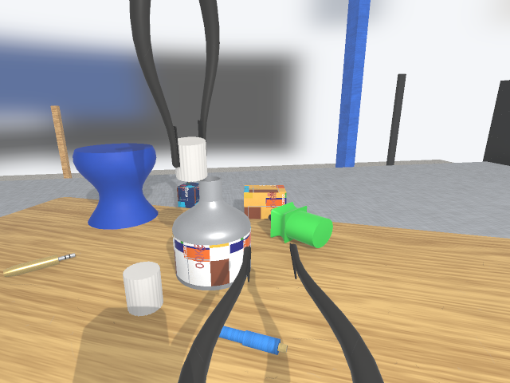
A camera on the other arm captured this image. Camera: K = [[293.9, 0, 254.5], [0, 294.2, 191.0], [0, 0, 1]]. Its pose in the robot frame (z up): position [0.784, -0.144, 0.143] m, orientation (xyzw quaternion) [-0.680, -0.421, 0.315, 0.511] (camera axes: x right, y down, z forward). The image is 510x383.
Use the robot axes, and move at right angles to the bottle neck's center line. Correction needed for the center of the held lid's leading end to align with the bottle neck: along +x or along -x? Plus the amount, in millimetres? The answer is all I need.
2.6 mm +x
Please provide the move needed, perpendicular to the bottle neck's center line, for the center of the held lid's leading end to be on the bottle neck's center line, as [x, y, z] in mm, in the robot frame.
[2.6, 14.6, 0.0]
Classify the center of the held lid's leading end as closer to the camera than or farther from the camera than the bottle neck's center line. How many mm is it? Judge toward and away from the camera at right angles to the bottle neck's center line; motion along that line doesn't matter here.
Unclear from this view: probably between 10.0 mm closer and 5.0 mm farther. A closer look or another angle would help.
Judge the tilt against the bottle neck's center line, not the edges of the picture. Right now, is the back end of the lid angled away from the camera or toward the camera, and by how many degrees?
Toward the camera, 9 degrees
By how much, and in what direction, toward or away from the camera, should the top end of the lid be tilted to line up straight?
9° away from the camera
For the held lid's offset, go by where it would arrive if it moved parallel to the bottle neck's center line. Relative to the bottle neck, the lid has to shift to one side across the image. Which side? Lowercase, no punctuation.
right
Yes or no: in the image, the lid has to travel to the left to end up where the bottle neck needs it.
No
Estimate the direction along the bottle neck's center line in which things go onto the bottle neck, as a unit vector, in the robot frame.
[0.00, 0.00, -1.00]
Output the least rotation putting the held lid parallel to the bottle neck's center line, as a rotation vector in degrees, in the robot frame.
[-3, -9, 0]
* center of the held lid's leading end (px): (191, 175)
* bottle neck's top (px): (210, 178)
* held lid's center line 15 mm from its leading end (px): (190, 158)
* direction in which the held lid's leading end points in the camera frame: [-0.02, 0.90, 0.43]
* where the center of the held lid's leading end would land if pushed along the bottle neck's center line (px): (192, 179)
